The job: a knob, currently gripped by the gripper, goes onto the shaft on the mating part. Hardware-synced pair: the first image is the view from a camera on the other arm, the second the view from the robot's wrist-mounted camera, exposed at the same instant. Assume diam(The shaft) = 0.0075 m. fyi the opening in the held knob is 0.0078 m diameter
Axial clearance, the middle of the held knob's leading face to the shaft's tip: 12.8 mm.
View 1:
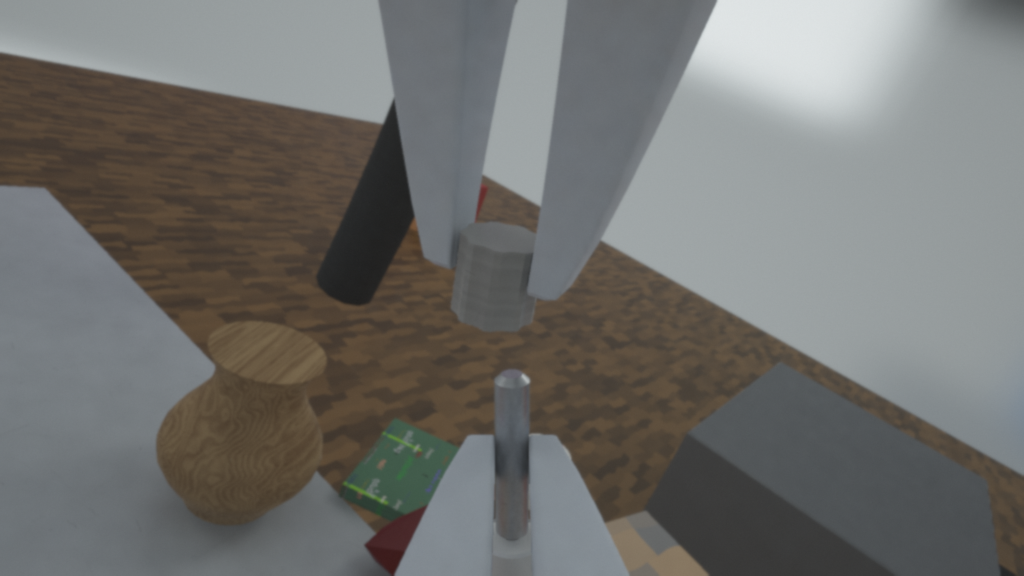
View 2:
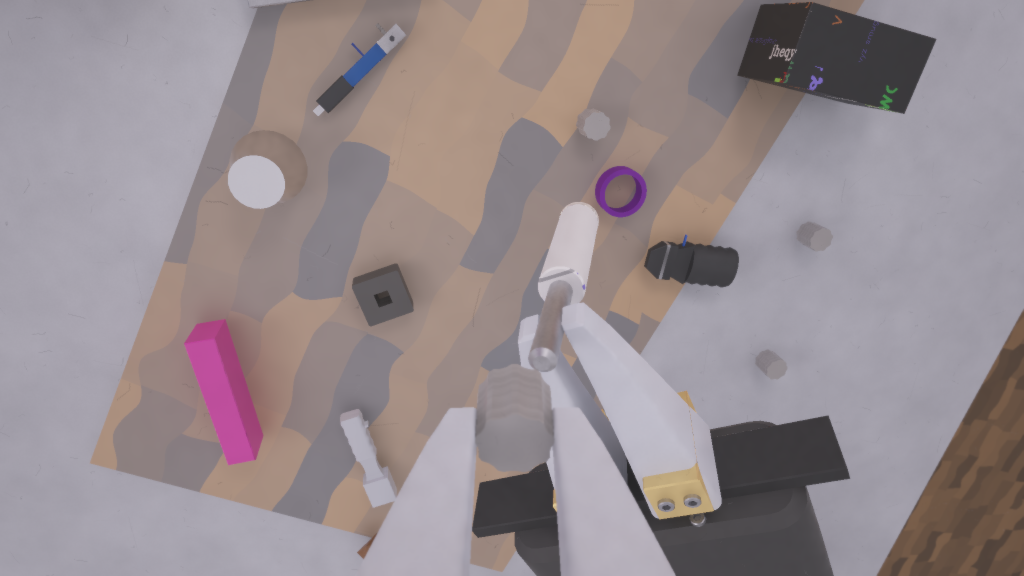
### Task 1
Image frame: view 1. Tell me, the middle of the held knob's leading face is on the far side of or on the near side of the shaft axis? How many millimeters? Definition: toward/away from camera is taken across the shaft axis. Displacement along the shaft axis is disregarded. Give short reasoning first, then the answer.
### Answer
View 1: leading end at x=491, y=313, shaft at x=512, y=373
View 2: leading end at x=514, y=392, shaft at x=541, y=363
Let g be the gap along the axis, d the offset away from view 1's camera, and s the offset to the right in view 1
s ≈ -4.1 mm
In view 1 it looks 12.4 mm out along the axis: 0.91 g + 0.42 d + 0.01 s = 12.4
In view 2 it looks 8.2 mm out along the axis: 0.59 g - 0.66 d - 0.47 s = 8.2
Solving: g = 12.8 mm, d = 1.9 mm
So: far side, 1.9 mm
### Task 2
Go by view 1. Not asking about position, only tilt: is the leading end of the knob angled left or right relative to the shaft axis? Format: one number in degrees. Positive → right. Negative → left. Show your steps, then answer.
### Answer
Leading end at x=491, y=313
10 mm back along its center line: x=498, y=269
If it were straight, that would be at x=491, y=266
The difference has a component of 7.4 px right
At about 4.96 px/mm, that's 7.4 / 4.96 = 1.5 mm
Its back end leans asin(1.5 / 10) = 9° that way, so its leading end points left
So: -9
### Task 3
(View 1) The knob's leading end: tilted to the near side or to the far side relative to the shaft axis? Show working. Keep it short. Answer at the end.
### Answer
If it were straight, the knob would be seen about 70° from end-on
It's seen about 63° from end-on
Its back end leans 70 - 63 = 7° to the near side, so its leading end points to the far side
So: far side
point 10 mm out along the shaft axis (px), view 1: x=512, y=329
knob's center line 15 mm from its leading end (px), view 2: x=514, y=438
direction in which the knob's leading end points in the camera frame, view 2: [0.00, -0.52, 0.85]
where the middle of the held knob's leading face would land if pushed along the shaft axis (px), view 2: x=523, y=361
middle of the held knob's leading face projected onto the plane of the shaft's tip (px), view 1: x=492, y=370
